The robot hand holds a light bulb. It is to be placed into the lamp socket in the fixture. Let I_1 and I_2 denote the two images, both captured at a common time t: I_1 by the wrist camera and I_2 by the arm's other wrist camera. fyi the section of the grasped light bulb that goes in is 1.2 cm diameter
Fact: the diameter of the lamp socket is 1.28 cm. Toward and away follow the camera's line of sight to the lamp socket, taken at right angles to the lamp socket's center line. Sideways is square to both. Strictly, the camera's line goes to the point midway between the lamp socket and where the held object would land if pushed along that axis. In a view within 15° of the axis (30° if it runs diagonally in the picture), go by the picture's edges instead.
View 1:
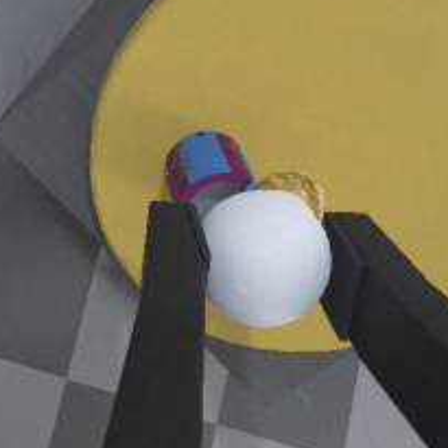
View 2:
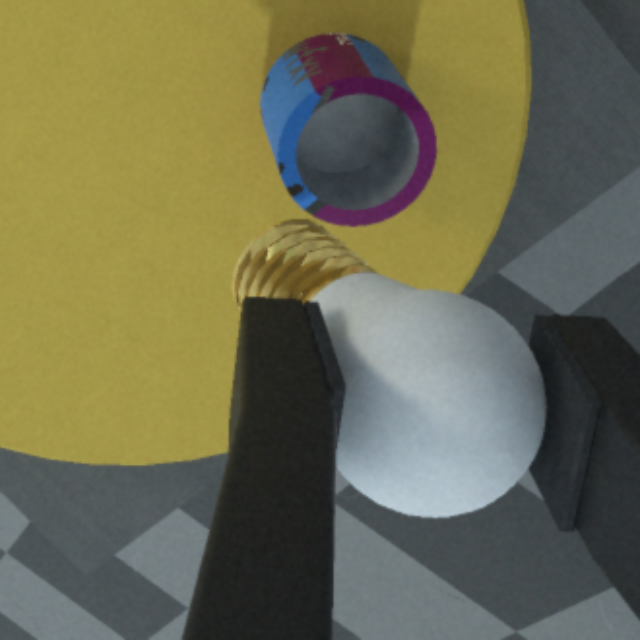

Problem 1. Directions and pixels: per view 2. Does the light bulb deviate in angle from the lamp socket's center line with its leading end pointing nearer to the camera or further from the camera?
Nearer
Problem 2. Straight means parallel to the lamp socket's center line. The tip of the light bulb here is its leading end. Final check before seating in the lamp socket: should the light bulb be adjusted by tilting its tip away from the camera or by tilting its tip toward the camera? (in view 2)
It should be adjusted by tilting its tip 16° away from the camera.
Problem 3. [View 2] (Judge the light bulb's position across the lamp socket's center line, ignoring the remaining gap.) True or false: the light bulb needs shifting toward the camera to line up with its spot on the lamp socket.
True
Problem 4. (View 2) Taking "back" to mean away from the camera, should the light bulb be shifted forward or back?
forward
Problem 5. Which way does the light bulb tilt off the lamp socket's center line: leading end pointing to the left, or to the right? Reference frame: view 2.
Left
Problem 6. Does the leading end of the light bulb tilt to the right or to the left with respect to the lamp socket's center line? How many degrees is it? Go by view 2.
Left, 20°
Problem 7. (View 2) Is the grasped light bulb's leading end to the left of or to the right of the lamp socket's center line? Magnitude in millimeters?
Left, 11.3 mm
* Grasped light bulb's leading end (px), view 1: (290, 201)
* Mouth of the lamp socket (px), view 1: (221, 213)
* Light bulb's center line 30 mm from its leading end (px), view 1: (252, 273)
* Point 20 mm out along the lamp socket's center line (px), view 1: (243, 273)
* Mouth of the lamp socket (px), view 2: (357, 152)
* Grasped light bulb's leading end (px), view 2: (281, 270)
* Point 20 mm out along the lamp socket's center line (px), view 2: (391, 221)
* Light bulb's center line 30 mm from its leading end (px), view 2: (467, 438)
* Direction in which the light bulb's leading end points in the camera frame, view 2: [-0.38, -0.41, 0.83]
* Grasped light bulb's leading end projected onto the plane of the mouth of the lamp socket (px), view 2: (269, 228)
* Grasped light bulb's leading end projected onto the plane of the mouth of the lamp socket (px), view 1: (274, 171)
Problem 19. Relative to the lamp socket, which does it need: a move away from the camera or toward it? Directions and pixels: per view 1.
away
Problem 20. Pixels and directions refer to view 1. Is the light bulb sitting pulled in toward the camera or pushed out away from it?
Pulled in toward the camera, 3.8 mm.
